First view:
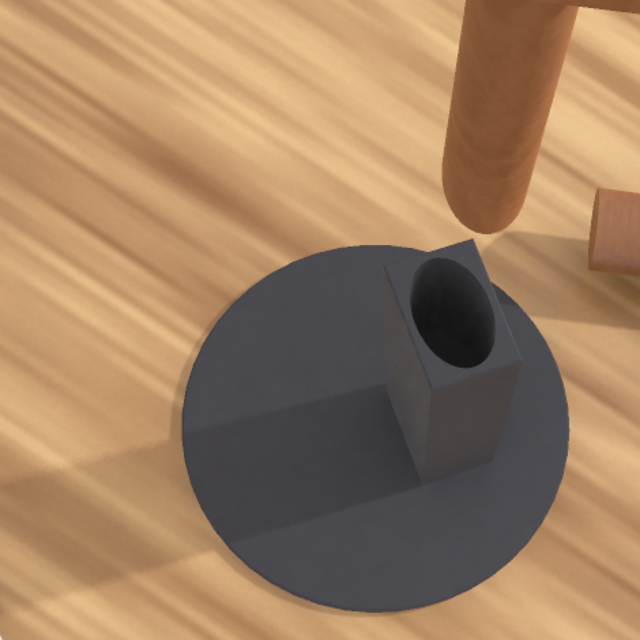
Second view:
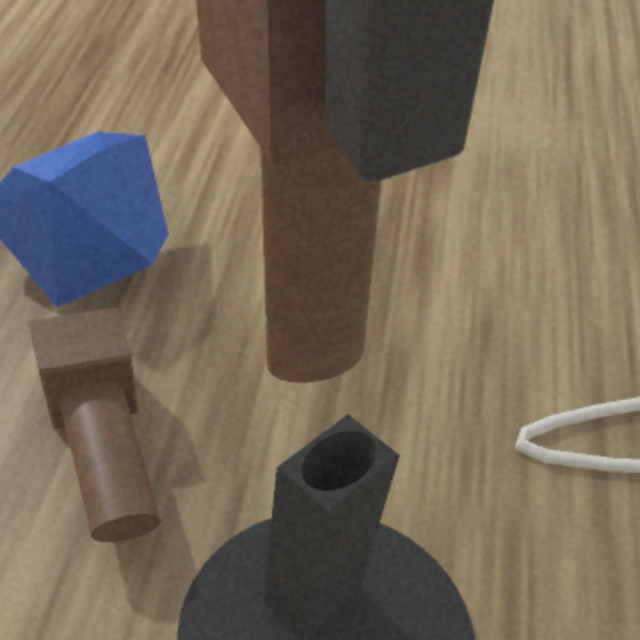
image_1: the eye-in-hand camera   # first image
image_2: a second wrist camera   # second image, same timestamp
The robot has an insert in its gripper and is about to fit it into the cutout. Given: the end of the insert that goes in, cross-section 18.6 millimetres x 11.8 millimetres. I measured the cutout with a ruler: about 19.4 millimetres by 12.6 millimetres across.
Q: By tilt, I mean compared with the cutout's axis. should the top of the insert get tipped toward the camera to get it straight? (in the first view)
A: yes

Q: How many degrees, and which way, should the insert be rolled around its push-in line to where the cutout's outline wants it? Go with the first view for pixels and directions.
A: 23° counterclockwise.

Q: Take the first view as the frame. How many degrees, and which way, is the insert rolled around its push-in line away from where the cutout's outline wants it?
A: 23° clockwise.

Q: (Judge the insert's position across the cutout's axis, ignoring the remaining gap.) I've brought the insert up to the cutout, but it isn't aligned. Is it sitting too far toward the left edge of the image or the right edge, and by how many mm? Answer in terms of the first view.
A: The right edge, 2.0 mm

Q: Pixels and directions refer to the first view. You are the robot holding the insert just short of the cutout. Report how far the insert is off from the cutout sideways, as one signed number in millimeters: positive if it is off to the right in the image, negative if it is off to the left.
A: +2.0 mm

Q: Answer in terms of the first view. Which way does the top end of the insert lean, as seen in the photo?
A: Right

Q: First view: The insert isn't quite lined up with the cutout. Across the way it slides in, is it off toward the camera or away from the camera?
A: away

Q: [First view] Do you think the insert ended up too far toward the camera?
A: No

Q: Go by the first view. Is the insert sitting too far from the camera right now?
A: Yes
